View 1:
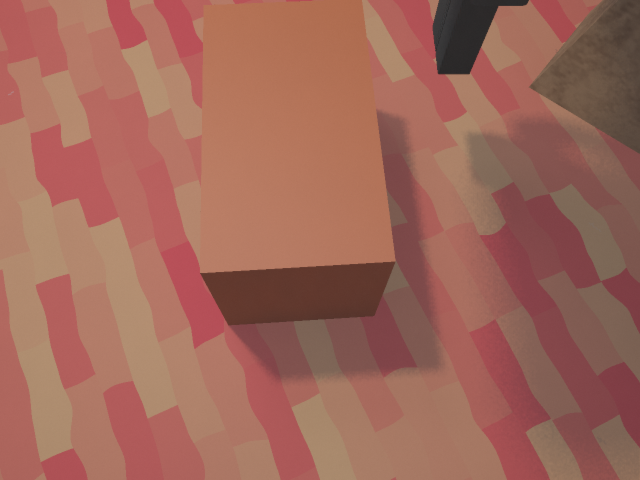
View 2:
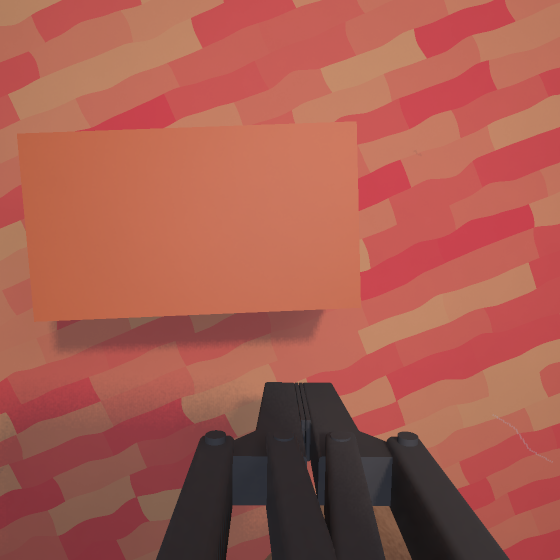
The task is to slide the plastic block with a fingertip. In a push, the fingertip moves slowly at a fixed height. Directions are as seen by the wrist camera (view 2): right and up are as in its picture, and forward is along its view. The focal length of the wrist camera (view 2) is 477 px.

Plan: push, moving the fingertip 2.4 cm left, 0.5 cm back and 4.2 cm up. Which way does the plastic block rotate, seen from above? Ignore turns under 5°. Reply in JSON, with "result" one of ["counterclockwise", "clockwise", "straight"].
{"result": "straight"}

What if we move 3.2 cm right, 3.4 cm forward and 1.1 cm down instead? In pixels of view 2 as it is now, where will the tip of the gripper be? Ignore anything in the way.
[376, 406]

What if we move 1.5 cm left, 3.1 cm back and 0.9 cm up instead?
[244, 393]
